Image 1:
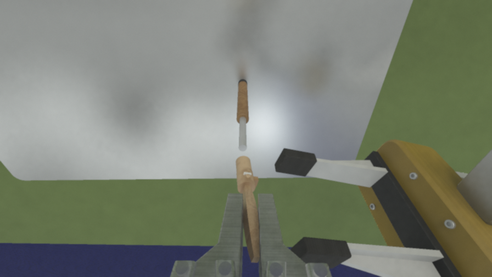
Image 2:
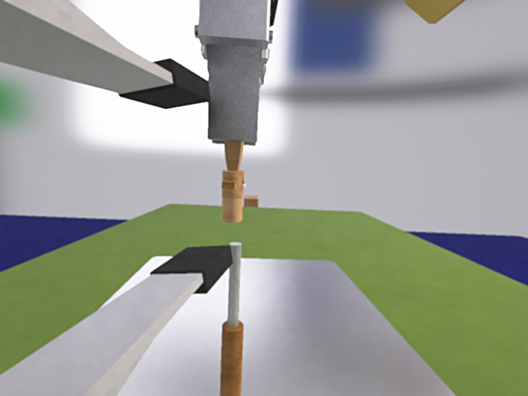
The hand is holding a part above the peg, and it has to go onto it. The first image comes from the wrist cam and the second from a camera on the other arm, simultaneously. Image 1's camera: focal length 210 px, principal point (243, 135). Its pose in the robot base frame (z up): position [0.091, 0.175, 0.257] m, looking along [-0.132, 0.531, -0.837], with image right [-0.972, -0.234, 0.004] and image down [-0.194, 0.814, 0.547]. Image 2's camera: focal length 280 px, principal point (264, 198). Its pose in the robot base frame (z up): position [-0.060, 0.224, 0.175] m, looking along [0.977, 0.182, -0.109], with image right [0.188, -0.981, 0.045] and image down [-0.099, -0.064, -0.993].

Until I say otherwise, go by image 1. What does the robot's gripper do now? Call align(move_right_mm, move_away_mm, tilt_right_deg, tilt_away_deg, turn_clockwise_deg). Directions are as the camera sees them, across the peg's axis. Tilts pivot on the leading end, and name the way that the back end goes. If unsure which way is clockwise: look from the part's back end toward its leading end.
align(-0.2, -2.3, -5, 0, 0)
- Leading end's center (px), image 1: (242, 161)
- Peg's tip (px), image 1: (242, 148)
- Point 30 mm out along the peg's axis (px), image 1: (242, 178)
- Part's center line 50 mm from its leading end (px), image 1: (251, 229)
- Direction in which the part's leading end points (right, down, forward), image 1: [-0.09, -0.54, 0.83]
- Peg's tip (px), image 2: (235, 243)
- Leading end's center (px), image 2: (231, 220)
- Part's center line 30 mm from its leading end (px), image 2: (233, 158)
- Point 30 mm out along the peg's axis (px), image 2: (237, 183)
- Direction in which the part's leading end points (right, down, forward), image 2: [-0.05, 0.98, 0.19]
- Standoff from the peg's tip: 11.8 mm
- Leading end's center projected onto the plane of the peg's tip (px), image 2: (231, 243)
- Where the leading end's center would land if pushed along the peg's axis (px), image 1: (242, 150)
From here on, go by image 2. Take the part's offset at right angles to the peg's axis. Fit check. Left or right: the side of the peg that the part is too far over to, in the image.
Left
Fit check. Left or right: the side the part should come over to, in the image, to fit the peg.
Right
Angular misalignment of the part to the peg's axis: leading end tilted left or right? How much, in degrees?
Right, 0.1°
